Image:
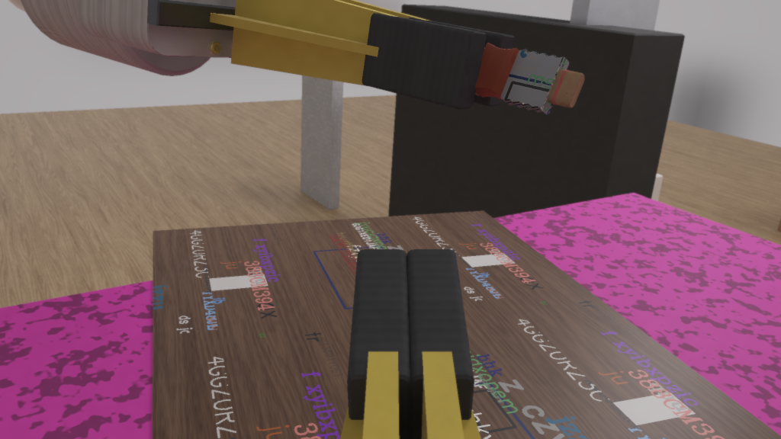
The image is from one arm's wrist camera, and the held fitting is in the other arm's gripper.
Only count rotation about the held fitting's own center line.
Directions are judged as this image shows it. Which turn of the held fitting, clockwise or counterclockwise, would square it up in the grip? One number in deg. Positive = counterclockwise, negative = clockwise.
+20

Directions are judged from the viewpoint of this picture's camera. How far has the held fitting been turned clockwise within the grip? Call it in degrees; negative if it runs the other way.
+20
